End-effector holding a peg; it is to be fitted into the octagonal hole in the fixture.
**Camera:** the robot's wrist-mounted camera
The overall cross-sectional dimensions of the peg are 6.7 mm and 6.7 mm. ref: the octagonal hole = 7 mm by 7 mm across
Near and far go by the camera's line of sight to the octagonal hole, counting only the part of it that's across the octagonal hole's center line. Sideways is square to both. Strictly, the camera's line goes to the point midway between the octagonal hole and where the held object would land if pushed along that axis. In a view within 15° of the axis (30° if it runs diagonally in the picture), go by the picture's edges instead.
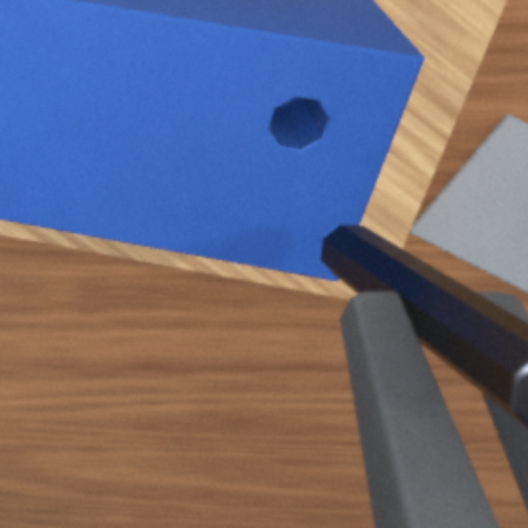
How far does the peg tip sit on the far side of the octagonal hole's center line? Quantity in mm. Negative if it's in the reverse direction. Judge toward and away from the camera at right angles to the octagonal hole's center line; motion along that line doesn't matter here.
14

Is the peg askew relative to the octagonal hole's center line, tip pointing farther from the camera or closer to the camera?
Farther

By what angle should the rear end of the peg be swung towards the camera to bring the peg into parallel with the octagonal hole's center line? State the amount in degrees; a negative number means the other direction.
-11

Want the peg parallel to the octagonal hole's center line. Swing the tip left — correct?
No

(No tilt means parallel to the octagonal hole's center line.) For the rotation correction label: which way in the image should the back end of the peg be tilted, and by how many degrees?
Left, 12°

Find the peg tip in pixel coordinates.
[347, 250]

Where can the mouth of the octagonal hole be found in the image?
[298, 124]

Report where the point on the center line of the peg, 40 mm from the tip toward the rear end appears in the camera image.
[500, 355]

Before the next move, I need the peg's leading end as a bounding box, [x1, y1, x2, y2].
[320, 224, 375, 275]

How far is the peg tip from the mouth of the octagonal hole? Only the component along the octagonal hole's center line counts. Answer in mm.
11 mm

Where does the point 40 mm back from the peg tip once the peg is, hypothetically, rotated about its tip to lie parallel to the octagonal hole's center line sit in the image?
[436, 454]

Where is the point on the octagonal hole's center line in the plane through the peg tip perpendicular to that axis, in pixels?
[313, 157]

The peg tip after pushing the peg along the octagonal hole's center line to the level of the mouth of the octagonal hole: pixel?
[330, 211]

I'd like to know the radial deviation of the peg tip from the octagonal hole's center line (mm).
14 mm
